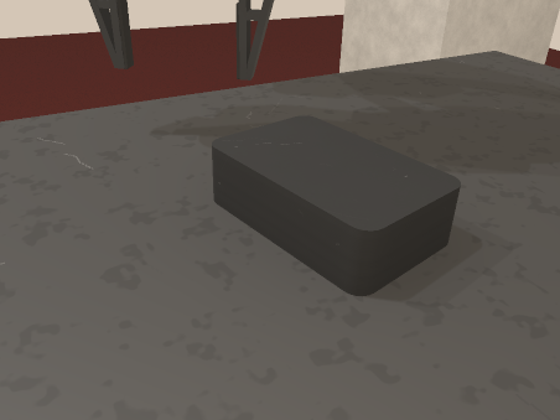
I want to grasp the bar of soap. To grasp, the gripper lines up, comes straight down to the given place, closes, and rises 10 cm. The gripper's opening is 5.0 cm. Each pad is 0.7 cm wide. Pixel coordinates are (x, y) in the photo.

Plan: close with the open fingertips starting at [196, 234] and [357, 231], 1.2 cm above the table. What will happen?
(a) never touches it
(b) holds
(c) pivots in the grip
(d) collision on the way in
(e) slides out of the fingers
d
